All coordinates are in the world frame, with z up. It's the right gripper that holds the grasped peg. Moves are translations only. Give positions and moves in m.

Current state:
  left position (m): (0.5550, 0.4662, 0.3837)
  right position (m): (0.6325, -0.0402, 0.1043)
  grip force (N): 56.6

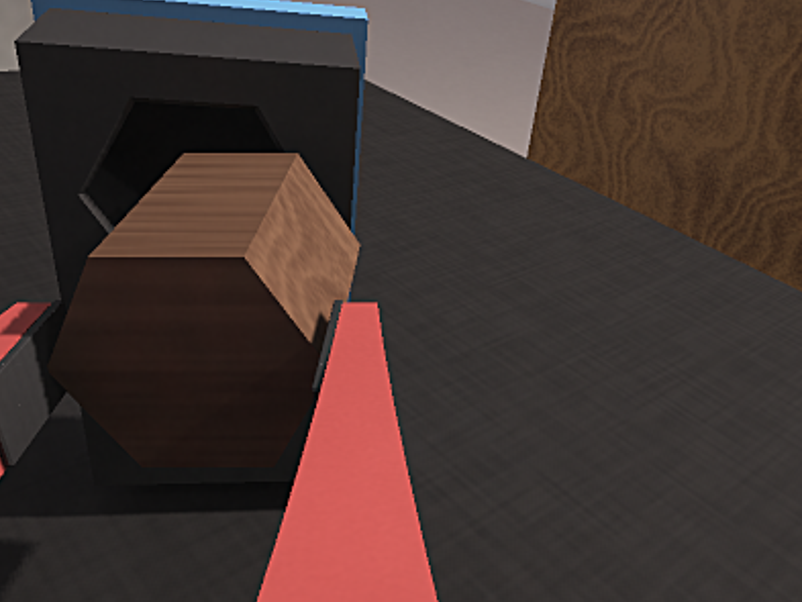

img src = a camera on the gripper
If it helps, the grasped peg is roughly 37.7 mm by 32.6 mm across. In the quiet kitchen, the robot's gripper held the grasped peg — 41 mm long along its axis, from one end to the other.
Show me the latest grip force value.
56.6 N

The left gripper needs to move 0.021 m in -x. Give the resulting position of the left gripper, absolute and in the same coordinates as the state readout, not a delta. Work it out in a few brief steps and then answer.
Now at (0.5550, 0.4662, 0.3837)
Move by (-0.0210, 0.0000, 0.0000)
x: 0.5550 - 0.0210 = 0.5340
y: 0.4662 + 0.0000 = 0.4662
z: 0.3837 + 0.0000 = 0.3837
Answer: (0.5340, 0.4662, 0.3837)
